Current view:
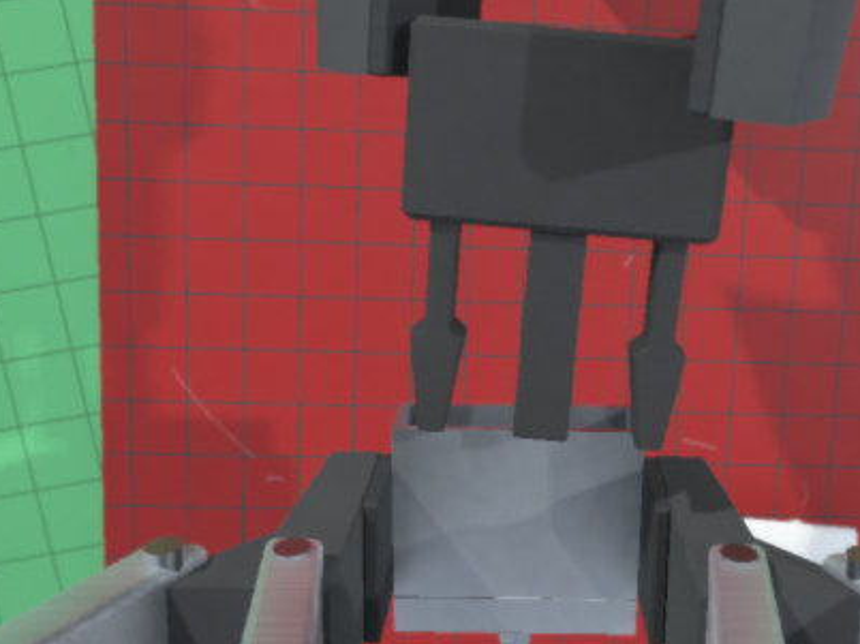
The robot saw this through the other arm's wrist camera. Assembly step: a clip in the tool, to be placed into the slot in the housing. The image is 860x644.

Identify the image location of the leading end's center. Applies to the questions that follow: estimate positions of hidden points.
[539, 430]
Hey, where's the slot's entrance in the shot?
[518, 416]
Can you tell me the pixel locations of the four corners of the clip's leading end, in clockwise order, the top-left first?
[422, 409], [656, 429], [662, 451], [416, 430]
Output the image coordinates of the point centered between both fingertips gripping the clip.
[565, 92]
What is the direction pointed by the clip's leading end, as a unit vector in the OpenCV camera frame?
[-0.09, 0.97, 0.21]
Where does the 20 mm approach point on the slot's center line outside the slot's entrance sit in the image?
[520, 293]
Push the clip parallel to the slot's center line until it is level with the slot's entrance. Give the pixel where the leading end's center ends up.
[538, 488]
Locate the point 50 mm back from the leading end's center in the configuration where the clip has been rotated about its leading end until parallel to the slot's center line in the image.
[548, 36]
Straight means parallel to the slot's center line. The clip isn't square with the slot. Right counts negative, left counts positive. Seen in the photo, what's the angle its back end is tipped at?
-4°
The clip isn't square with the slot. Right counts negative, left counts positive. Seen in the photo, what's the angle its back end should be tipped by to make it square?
4°
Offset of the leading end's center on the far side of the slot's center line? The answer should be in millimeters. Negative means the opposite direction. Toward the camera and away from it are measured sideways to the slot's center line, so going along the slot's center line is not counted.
-23
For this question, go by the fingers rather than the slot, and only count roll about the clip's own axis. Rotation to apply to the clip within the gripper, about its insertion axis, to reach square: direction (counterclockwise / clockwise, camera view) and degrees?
clockwise, 27°
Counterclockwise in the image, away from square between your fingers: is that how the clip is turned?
Yes
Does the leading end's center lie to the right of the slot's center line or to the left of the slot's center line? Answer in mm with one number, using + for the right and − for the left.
3
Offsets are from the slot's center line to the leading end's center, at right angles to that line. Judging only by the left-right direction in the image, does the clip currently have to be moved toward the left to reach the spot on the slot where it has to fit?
Yes
